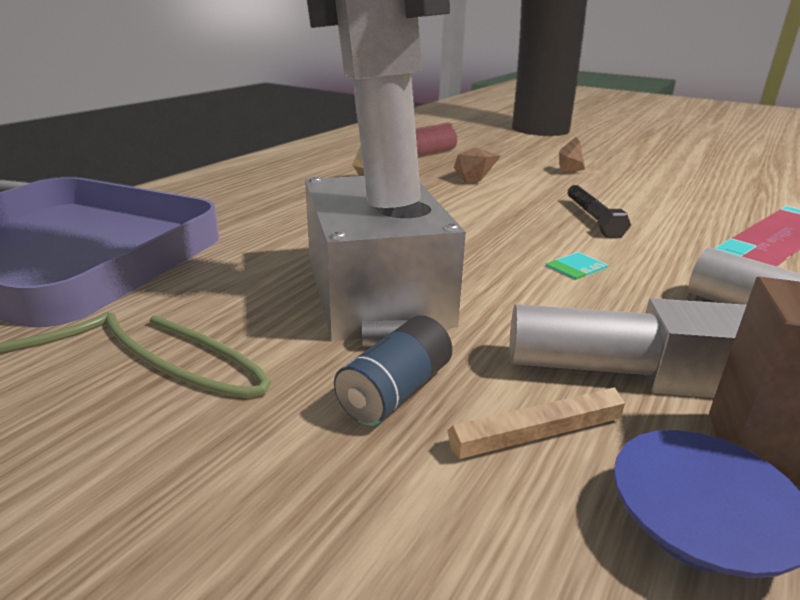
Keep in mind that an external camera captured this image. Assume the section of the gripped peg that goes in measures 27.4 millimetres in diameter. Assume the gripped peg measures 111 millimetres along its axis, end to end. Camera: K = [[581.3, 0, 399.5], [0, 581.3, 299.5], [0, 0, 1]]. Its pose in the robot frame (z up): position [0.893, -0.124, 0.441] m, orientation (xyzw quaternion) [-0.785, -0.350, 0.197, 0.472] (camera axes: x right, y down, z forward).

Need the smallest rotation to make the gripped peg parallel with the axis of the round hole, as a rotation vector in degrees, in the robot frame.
[-3, 6, 0]

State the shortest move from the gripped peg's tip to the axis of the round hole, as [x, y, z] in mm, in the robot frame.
[3.8, 3.5, 0.0]

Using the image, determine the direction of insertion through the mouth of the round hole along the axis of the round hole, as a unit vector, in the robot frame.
[0.00, 0.00, -1.00]

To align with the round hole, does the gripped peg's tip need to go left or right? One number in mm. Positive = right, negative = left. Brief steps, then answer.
Bottom at [394, 199], round hole at [403, 208]
Gap along the axis ≈ 4.6 mm
Pushed straight in, it lands at [393, 208]
Its miss has a component of 10.0 px left
Scale that way ≈ 1.94 px/mm
Offset = 10.0 / 1.94 = 5.2 mm
Answer: +5.2

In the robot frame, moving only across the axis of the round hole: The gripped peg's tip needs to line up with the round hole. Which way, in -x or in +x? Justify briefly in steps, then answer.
Move right ≈ 5.2 mm, along [0.68, 0.73, 0.00]
Move away from the camera ≈ -0.5 mm, along [-0.73, 0.68, 0.00]
x: 5.2 × 0.68 + -0.5 × -0.73 = 3.9 mm
Answer: +x

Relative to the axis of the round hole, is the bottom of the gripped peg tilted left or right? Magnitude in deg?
right, 7 degrees

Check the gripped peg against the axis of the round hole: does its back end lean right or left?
left

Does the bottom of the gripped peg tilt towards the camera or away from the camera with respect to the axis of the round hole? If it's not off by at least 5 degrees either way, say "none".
none

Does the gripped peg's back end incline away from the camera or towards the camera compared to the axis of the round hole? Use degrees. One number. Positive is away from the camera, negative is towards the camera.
+3
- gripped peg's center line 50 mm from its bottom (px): [383, 97]
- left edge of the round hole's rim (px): [376, 208]
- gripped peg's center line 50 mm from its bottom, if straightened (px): [395, 97]
